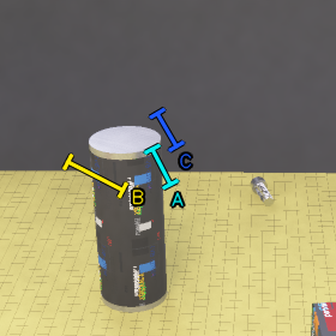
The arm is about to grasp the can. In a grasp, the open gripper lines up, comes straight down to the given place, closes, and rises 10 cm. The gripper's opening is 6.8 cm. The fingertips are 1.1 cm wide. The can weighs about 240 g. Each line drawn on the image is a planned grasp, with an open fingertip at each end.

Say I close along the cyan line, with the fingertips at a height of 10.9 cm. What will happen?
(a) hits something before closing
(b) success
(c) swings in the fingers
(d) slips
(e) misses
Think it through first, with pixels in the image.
Open fingertips: (152, 149) and (170, 184)
Way in: clear.
The fingers overlap it by 2.5 cm from their tips.
They meet a corner or a slope.
That's too steep for friction to hold.
Answer: d
